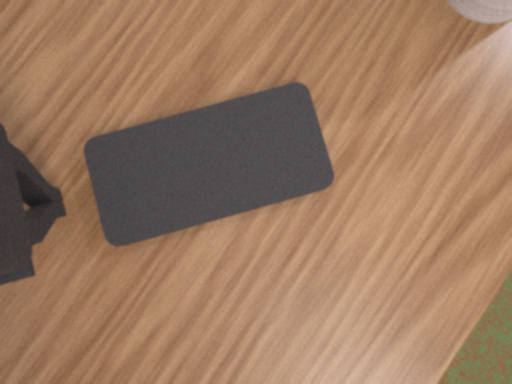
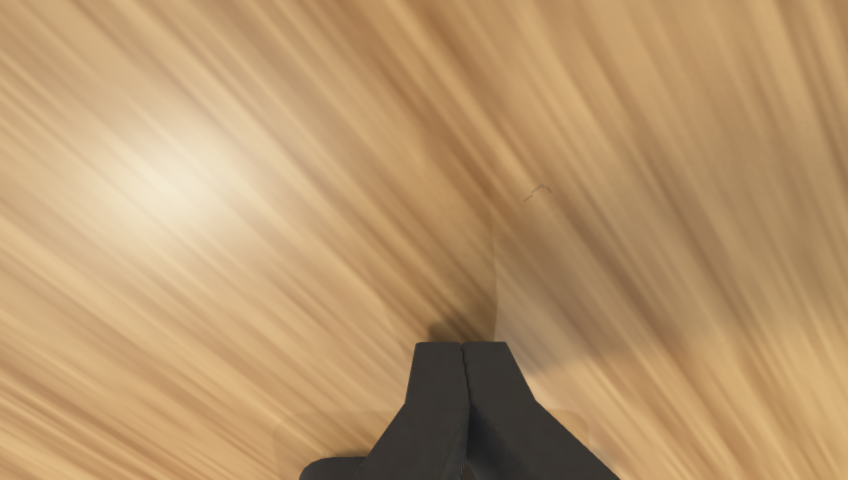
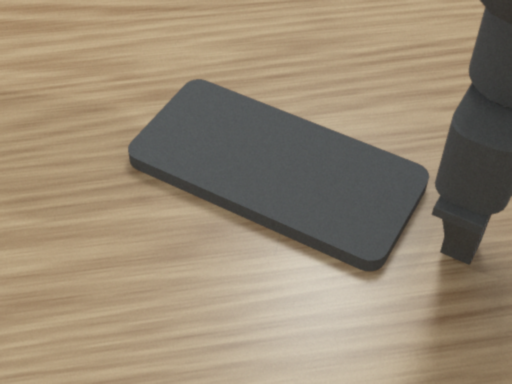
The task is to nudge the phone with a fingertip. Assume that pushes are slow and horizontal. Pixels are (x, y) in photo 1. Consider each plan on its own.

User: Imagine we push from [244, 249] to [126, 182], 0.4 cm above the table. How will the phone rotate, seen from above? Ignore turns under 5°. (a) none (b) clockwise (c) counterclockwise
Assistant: b

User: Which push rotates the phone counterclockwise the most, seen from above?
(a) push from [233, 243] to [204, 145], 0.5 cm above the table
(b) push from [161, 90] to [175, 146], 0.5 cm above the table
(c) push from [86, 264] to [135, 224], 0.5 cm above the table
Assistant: (b)

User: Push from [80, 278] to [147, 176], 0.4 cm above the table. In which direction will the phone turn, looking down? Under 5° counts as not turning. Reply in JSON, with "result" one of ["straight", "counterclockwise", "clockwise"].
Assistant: {"result": "clockwise"}

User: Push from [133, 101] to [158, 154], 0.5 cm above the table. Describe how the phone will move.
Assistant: It slides, and turns counterclockwise by about 15° (seen from above).

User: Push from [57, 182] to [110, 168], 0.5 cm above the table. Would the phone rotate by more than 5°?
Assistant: No

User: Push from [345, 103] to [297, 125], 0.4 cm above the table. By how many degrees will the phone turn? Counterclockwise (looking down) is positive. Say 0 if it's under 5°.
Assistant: 0

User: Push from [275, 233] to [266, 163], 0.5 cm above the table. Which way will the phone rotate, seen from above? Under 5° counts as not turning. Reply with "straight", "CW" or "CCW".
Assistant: CCW

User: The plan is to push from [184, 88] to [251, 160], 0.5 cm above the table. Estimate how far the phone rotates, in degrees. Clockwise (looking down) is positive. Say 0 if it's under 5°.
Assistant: 29

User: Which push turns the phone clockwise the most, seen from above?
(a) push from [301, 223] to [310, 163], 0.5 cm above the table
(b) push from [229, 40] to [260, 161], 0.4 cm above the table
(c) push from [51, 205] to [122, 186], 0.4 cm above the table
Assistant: (b)

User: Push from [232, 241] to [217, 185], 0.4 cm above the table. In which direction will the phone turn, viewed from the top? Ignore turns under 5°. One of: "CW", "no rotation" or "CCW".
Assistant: no rotation
